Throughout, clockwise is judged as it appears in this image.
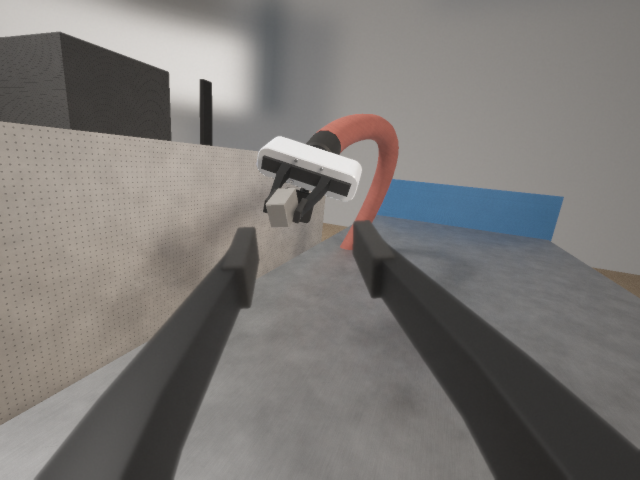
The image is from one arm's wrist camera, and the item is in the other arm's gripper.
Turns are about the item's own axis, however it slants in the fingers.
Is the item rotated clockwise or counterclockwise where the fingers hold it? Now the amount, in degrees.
22° counterclockwise
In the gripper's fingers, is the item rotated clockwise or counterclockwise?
Counterclockwise
